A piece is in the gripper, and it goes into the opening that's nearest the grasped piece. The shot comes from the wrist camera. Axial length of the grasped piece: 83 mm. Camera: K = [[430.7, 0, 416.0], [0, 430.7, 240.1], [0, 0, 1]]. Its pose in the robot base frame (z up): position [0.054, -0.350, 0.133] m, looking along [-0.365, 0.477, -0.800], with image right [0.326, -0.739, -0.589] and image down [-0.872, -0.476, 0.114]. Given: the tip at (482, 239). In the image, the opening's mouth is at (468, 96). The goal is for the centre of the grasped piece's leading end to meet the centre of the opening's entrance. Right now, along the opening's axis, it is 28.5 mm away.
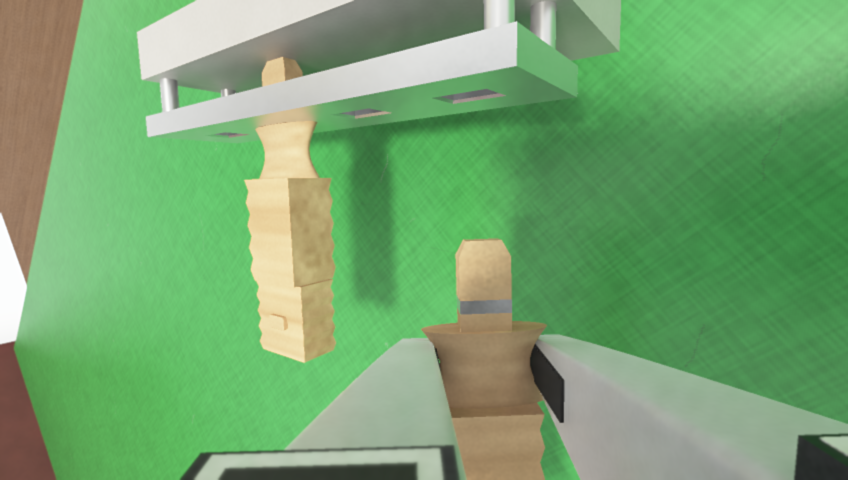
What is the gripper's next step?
Tilt the piece's back end 2.2° away from the camera, pivoting on its tip. Roll it 36.9° counterclockwise, as seen from its back end. Move the piece 3 mm left and 5 mm away from the camera. Then guide it straight in.

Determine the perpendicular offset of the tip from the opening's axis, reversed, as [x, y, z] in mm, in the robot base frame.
[-2.0, 4.2, -3.3]

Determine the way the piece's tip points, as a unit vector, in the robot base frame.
[0.89, 0.46, -0.03]

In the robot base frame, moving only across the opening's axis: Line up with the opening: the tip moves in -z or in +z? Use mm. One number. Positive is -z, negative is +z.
3

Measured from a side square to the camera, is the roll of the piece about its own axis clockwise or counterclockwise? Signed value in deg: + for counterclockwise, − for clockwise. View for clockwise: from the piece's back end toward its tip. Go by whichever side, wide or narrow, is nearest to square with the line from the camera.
-9.3

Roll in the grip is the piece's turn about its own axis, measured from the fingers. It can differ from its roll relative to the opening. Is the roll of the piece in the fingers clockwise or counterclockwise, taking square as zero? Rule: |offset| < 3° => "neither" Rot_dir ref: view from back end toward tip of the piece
neither

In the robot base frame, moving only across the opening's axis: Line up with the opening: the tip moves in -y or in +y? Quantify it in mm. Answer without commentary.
+y, 4 mm

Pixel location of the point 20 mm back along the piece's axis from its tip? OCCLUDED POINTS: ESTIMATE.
(484, 338)

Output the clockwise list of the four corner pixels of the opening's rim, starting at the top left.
(434, 98), (485, 89), (502, 95), (453, 103)

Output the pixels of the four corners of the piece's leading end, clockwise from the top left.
(463, 239), (497, 238), (501, 240), (465, 241)

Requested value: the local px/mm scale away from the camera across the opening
1.0

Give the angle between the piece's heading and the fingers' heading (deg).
87.7°

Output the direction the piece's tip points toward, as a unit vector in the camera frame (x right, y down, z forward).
[-0.03, -1.00, -0.09]

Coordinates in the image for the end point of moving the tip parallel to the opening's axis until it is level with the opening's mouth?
(481, 90)
